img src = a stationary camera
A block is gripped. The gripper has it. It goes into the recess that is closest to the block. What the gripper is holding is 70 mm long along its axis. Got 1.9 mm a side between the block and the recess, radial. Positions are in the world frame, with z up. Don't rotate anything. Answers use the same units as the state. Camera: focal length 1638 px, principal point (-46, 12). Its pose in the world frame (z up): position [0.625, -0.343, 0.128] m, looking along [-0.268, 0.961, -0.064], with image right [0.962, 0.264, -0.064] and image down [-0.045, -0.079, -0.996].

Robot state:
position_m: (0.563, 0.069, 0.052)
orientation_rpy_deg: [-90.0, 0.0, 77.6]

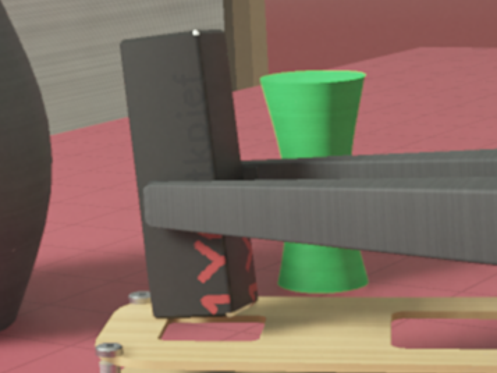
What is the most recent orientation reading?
[-90.0, 0.0, 77.6]
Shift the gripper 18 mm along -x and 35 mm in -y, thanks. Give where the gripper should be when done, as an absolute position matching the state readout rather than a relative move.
(0.545, 0.034, 0.052)
